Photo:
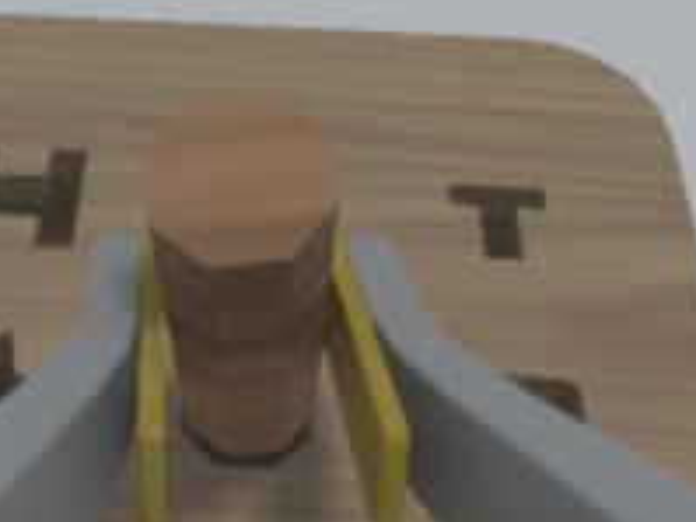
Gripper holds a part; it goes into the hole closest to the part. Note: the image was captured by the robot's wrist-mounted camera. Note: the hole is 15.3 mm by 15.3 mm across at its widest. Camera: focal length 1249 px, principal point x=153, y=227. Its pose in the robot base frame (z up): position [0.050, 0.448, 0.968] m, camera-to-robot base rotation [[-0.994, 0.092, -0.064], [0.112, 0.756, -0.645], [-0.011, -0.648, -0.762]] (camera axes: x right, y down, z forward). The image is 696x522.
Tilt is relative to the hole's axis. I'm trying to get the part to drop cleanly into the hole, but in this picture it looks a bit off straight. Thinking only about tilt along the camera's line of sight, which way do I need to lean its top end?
Away from the camera
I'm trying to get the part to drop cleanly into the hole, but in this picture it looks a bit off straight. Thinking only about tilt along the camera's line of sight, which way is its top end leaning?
Toward the camera
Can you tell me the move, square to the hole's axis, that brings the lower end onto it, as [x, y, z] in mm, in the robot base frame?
[0.0, 0.1, 0.0]
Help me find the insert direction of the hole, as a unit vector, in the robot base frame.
[0.00, 0.00, -1.00]
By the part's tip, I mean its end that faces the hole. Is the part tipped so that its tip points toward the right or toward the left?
Its tip points toward the right.
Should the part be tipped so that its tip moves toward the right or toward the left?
Its tip should move toward the left.
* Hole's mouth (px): x=246, y=408
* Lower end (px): x=247, y=390
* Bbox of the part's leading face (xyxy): [181, 328, 314, 455]
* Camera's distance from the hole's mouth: 14.6 cm
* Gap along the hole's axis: 3.6 mm
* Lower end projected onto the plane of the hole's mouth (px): x=246, y=407
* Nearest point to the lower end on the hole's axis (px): x=247, y=391
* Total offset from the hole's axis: 0.1 mm
